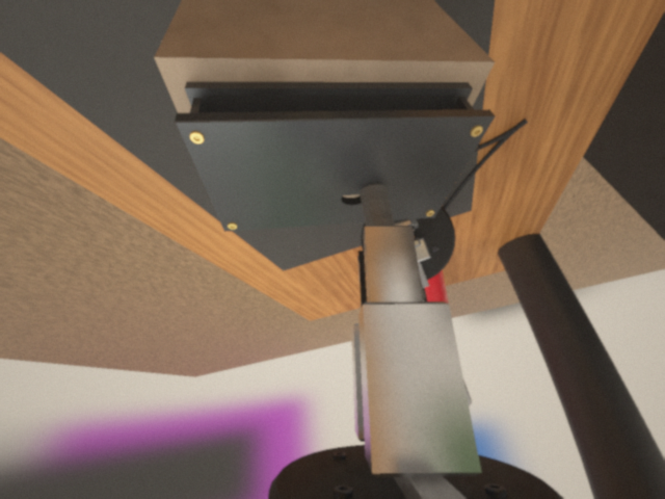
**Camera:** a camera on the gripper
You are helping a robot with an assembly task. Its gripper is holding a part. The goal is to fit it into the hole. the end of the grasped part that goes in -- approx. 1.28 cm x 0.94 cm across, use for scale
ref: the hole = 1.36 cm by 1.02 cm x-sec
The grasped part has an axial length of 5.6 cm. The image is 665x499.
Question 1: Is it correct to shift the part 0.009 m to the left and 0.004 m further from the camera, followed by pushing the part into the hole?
Not yet. Tilt the part's tail end 4° to the right and 12° nearer to the camera, pivoting on its tip. Roll it 5° clockwise, as seen from its tail end. Then make that move, and slide it straight in.

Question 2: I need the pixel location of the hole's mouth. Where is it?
[354, 198]

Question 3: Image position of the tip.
[372, 188]

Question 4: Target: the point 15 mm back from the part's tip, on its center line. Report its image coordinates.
[378, 216]

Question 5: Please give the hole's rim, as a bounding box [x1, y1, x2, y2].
[341, 190, 368, 205]

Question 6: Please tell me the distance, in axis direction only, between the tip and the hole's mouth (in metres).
0.001 m

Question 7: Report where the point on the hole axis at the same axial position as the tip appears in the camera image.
[354, 199]

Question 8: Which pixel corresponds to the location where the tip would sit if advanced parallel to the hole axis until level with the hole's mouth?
[372, 187]
